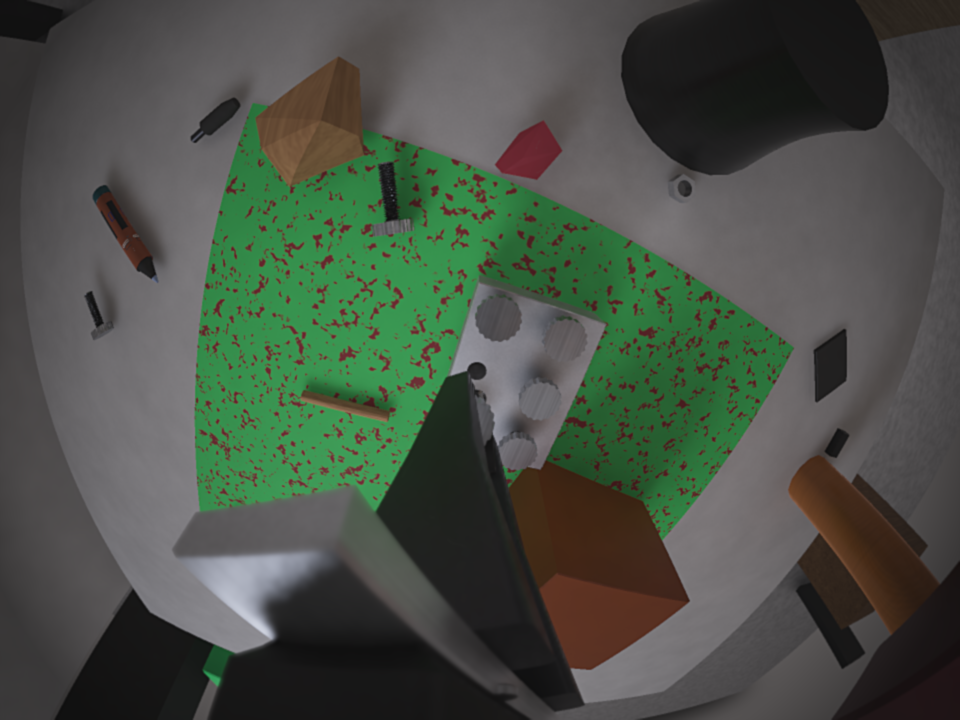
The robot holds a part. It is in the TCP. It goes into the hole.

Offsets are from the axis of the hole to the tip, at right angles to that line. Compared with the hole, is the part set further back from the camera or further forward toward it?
Further back

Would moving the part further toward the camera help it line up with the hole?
Yes
